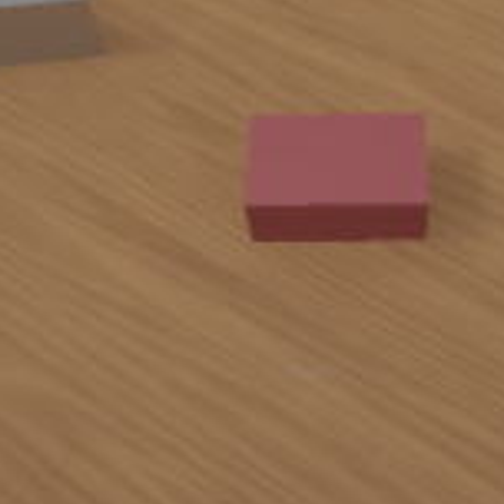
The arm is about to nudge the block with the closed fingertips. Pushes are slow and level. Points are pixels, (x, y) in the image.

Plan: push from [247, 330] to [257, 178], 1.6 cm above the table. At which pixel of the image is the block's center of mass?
[338, 177]

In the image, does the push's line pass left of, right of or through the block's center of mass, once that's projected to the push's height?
Left of it

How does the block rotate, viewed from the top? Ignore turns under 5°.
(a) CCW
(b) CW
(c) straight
b
